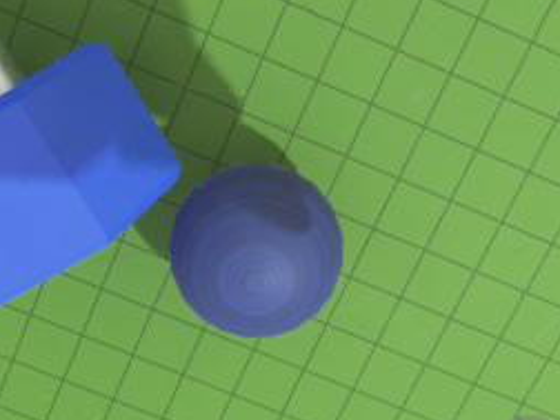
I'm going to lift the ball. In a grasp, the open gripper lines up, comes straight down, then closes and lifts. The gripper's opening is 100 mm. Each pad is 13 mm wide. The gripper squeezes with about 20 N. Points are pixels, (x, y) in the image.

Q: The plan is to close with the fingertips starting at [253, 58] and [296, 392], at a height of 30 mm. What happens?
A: It's held firmly, and lifts cleanly.
